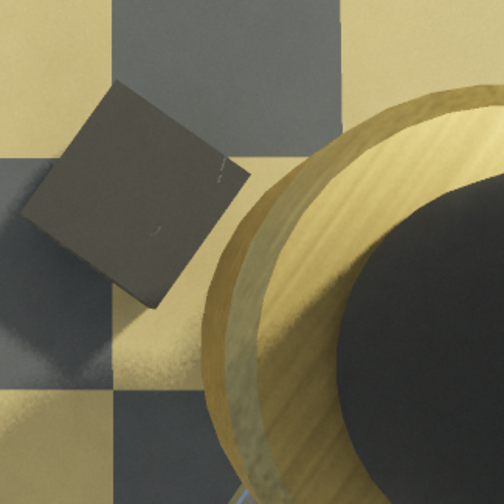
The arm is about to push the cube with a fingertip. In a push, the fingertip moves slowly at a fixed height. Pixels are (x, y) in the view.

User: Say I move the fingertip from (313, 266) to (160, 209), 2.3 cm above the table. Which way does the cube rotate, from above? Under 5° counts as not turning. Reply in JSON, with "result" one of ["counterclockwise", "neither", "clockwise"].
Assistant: {"result": "neither"}
